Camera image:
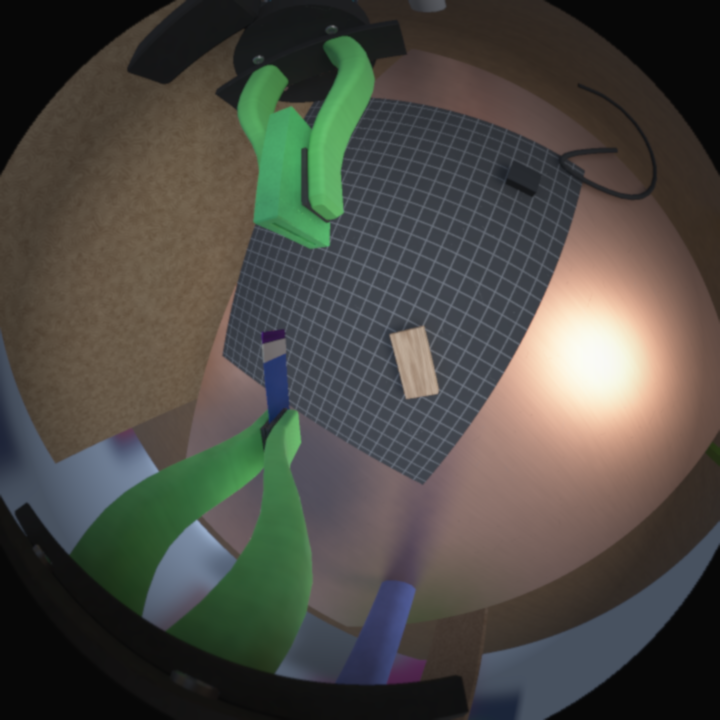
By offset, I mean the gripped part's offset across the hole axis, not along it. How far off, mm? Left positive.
7.1 mm
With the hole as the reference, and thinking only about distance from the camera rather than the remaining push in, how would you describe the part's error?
Further from the camera than the target
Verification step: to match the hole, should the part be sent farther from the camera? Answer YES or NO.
NO
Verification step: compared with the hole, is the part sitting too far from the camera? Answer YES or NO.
YES
